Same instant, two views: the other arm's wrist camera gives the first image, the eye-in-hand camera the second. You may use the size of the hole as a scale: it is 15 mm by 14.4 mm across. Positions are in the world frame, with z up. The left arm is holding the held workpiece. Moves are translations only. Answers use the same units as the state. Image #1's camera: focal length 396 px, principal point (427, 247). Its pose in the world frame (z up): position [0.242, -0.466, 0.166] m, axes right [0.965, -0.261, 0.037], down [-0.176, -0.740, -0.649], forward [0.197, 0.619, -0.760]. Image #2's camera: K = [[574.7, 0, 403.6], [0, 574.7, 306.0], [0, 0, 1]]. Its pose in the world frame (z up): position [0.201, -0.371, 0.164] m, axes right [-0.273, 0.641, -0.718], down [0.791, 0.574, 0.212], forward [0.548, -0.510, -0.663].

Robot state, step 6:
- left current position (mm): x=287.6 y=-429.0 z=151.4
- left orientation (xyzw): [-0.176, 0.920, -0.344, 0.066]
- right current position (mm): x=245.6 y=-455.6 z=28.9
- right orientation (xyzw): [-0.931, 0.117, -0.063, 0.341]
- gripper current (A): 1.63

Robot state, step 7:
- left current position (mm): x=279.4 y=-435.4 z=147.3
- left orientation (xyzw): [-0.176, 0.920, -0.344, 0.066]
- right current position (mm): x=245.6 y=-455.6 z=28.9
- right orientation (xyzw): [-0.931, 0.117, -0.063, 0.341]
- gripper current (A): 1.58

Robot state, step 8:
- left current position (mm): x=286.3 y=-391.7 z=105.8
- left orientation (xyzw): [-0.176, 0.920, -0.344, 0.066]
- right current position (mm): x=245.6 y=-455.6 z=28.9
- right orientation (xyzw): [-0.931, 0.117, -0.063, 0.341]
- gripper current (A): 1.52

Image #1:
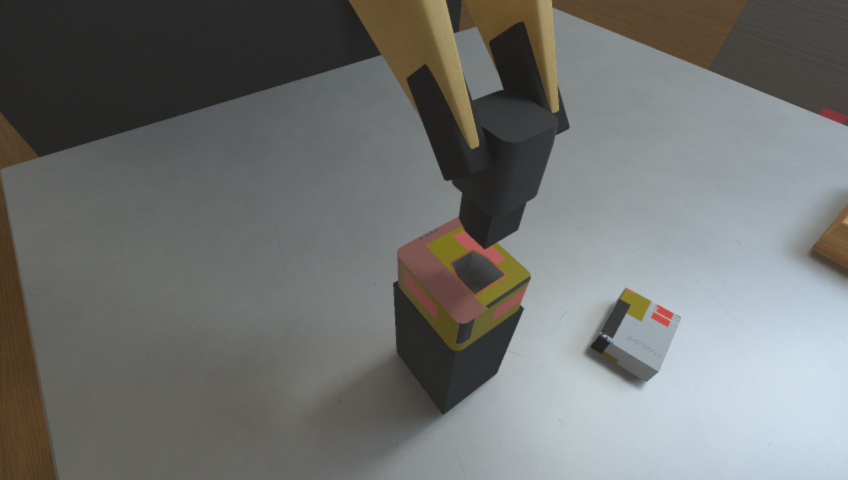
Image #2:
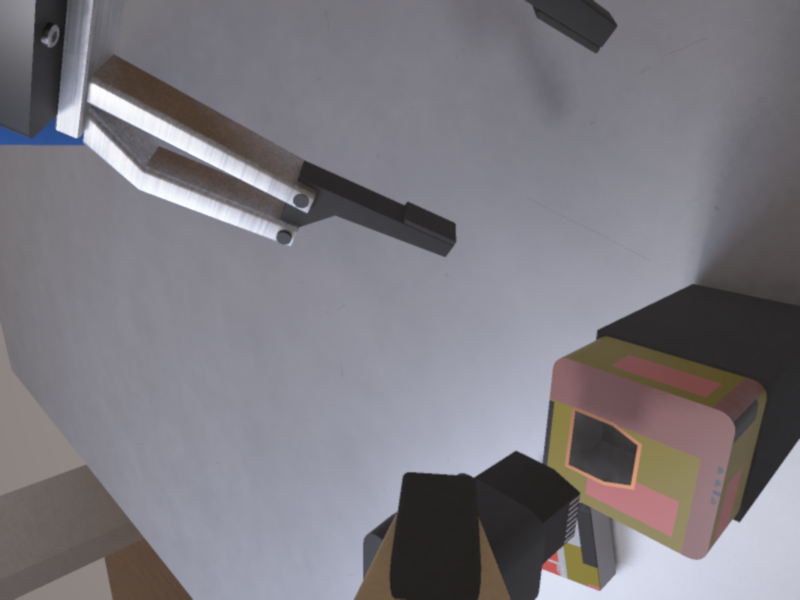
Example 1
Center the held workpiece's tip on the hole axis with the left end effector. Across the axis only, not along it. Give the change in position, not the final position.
x=0.0 y=0.0 z=0.0
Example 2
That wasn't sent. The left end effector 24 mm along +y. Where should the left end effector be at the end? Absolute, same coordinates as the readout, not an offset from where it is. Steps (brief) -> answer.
Now at x=286.3 y=-391.7 z=105.8
Move by x=0.0 y=24.0 z=0.0
x: 286.3 + 0.0 = 286.3
y: -391.7 + 24.0 = -367.7
z: 105.8 + 0.0 = 105.8
Answer: x=286.3 y=-367.7 z=105.8
